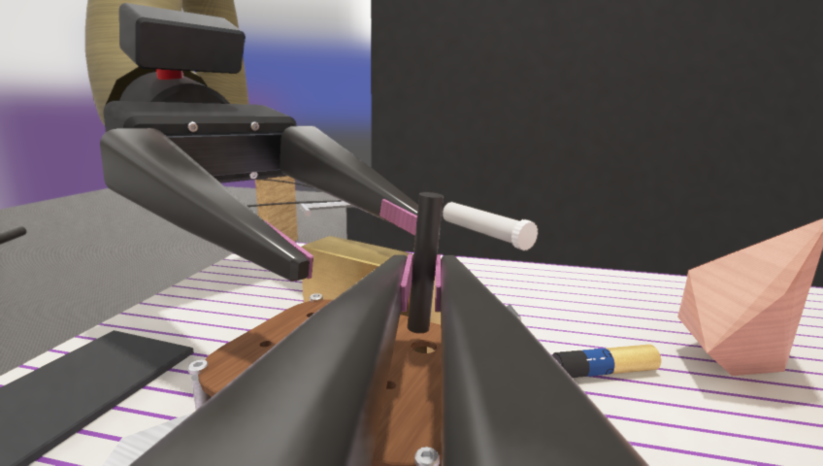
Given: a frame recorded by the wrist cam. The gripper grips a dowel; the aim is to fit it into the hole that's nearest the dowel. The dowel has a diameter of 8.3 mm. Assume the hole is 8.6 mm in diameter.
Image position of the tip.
x=418, y=327
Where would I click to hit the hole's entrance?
x=424, y=346
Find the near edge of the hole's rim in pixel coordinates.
x=423, y=352
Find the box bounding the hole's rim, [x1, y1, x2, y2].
[412, 340, 435, 352]
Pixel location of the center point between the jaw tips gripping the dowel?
x=424, y=265
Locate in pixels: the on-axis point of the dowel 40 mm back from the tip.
x=428, y=223
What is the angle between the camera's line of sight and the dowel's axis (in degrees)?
61°
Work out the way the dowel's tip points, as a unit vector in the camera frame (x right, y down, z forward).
[-0.08, 0.96, 0.27]
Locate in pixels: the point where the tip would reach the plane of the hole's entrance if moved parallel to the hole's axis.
x=417, y=342
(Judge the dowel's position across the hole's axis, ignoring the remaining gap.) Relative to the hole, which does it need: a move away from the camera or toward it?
toward
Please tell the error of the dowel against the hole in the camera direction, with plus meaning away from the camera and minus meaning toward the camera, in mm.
+2.4 mm
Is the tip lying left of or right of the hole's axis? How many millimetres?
left, 2.3 mm
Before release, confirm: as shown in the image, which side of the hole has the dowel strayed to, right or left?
Left
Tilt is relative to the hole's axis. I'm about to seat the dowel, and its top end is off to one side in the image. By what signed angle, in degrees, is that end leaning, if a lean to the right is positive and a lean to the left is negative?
4°
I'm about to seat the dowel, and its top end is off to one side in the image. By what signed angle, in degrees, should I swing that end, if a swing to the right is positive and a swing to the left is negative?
-4°
